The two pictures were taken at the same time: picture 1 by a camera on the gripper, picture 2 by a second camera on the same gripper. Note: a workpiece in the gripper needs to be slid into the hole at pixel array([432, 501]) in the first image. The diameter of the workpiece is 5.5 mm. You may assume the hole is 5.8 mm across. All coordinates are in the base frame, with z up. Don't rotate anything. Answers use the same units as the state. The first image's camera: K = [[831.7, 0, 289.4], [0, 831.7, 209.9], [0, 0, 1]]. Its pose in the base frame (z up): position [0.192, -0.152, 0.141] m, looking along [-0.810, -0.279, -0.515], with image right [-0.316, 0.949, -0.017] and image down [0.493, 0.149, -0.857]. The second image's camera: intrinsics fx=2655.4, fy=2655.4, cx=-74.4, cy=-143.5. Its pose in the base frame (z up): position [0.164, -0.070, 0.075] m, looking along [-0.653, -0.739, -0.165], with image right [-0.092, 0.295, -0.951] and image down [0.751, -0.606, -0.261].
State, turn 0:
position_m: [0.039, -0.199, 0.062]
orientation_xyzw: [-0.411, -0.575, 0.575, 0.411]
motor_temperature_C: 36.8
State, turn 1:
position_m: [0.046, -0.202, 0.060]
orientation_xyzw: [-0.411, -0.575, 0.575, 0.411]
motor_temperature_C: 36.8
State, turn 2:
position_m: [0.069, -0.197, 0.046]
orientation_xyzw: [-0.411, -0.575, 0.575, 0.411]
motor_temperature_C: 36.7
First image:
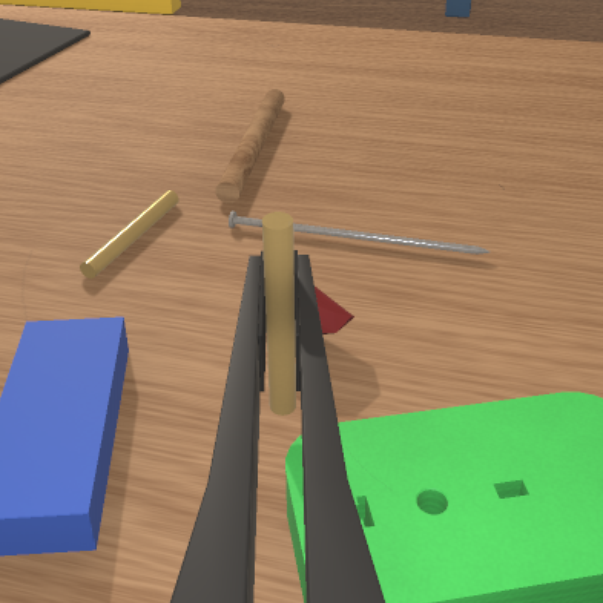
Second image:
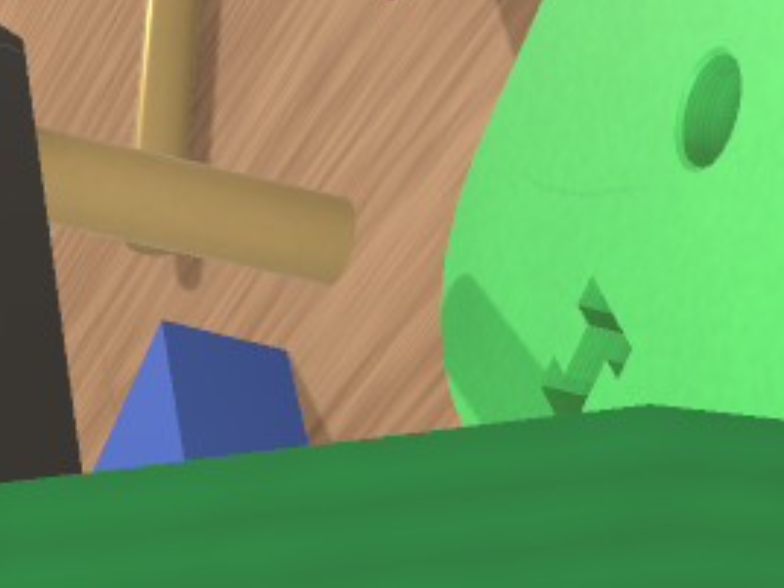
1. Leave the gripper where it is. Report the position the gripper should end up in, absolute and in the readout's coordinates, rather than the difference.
[0.069, -0.197, 0.046]

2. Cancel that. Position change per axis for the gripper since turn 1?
[0.023, 0.005, -0.014]
